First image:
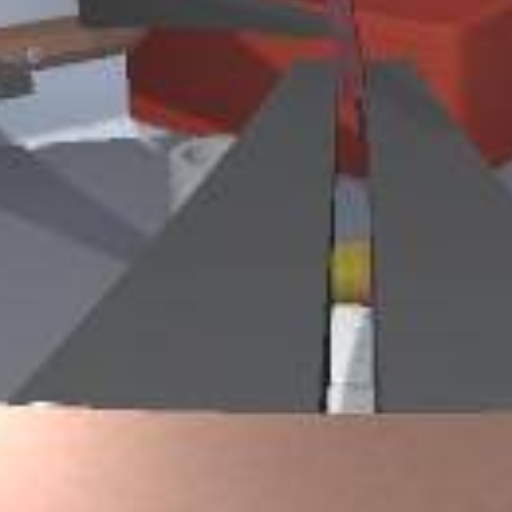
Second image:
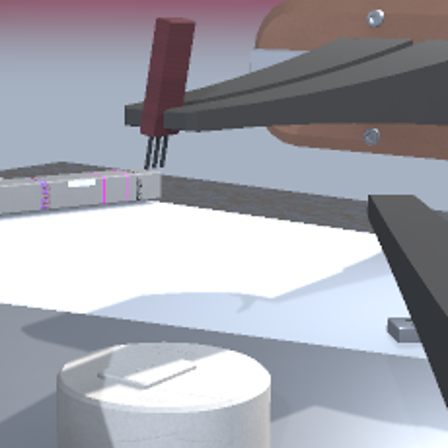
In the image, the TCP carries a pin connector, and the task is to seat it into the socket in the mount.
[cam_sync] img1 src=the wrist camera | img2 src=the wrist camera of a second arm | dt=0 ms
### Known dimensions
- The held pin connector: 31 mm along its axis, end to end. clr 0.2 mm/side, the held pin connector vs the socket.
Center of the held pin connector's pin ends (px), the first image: (363, 134)
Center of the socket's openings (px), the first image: (361, 351)
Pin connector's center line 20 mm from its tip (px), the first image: (342, 15)
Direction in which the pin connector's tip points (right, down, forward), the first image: [0.17, 0.93, 0.31]
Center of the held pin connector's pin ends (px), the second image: (154, 168)
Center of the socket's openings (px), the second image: (147, 367)
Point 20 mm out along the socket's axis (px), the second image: (147, 274)
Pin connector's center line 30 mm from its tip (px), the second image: (175, 23)
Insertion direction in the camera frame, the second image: [-0.01, 0.98, 0.18]
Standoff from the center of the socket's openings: 42 mm
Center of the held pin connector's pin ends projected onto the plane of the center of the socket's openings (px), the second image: (153, 363)
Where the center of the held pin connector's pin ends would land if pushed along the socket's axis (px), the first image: (363, 359)
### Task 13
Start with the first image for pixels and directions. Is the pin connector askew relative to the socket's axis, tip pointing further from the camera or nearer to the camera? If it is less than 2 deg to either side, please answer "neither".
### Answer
neither
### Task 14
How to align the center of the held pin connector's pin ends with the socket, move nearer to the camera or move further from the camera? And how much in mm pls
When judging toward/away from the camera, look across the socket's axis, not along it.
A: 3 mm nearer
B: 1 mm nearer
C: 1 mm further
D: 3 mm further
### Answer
D
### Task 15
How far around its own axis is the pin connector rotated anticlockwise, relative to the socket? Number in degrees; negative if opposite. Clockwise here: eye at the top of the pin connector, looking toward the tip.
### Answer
+0.8
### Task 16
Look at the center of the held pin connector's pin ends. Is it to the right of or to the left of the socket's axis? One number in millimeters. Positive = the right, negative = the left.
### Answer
0
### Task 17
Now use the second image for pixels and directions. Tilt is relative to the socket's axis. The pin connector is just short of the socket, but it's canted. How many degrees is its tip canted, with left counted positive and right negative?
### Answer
+8.1°
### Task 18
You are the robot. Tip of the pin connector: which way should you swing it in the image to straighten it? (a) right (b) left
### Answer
a
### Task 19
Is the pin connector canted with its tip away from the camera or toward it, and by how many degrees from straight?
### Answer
Tip away from the camera, 5.6°
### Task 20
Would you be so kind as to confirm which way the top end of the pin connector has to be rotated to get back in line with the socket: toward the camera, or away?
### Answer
Away
